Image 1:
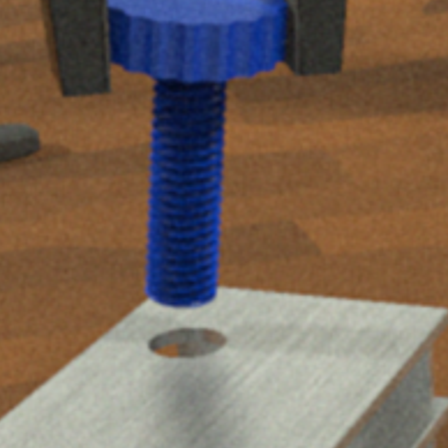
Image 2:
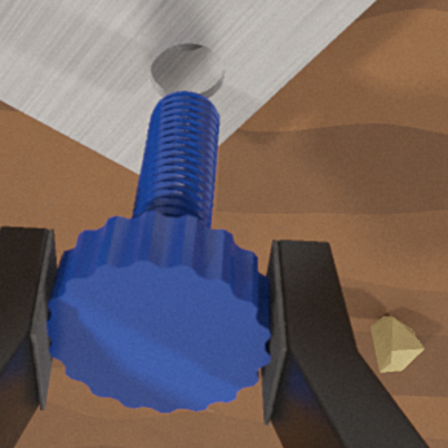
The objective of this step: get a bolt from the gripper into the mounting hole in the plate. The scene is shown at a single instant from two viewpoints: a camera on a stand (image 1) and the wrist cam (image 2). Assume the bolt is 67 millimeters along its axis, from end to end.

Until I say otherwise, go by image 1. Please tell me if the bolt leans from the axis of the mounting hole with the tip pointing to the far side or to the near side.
far side
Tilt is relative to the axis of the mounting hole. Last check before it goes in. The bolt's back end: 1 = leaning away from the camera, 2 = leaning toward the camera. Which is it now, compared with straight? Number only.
2
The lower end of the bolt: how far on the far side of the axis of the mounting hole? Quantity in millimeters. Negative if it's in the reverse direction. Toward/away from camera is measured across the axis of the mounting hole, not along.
5.3
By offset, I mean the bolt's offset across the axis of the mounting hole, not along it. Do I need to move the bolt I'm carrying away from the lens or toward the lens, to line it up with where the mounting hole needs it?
I need to move it toward the lens.
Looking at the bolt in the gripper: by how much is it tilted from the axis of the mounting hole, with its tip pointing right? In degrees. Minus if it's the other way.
-6.2
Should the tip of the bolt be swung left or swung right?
It should be swung right.
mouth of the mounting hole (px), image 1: (187, 342)
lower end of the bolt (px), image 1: (181, 293)
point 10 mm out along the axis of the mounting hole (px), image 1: (184, 299)
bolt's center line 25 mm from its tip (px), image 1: (185, 186)
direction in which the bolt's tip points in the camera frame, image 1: [-0.03, 0.92, 0.38]
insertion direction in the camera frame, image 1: [0.08, 0.95, 0.30]
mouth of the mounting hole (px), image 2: (187, 74)
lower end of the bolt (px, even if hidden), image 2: (185, 118)
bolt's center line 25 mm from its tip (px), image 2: (175, 187)
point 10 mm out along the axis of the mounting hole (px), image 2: (187, 102)
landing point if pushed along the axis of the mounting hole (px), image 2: (184, 93)
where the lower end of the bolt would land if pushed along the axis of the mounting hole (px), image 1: (184, 333)
